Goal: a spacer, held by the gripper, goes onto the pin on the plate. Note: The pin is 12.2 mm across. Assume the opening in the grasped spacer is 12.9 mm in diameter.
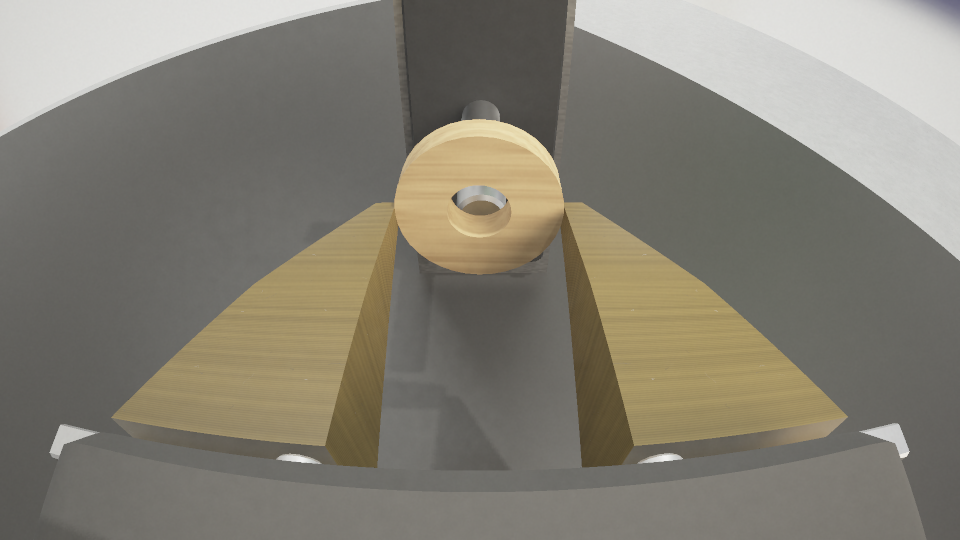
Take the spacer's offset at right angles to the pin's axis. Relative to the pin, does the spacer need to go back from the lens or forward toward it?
Back from the lens, 11.8 mm.
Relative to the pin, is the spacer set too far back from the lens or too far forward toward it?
Too far forward toward the lens, 11.8 mm.
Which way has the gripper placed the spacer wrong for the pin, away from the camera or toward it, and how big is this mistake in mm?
Toward the camera, 11.8 mm.
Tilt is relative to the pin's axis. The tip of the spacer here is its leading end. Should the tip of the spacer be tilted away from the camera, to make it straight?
No
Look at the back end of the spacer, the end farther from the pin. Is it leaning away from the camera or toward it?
Toward it
